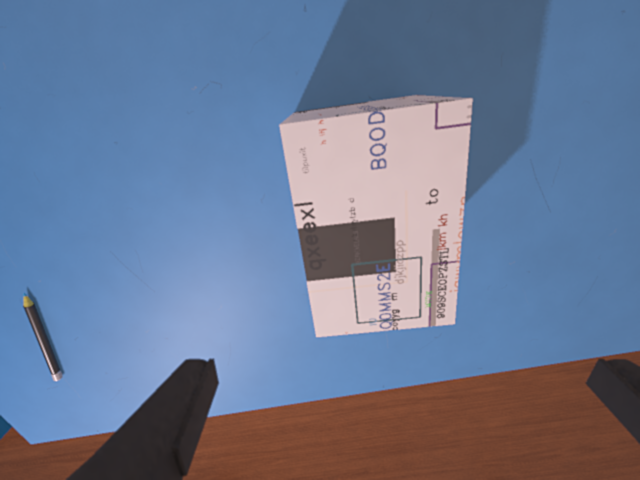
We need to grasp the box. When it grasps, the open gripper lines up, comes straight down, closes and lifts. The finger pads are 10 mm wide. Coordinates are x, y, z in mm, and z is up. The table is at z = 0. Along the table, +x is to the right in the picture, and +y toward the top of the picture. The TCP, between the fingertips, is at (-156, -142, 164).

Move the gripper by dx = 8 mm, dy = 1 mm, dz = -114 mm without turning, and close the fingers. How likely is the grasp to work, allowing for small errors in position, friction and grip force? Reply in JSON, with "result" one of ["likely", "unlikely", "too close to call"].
{"result": "likely"}

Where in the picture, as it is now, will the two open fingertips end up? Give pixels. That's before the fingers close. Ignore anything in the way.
(288, 213) and (456, 213)

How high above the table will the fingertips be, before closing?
50 mm
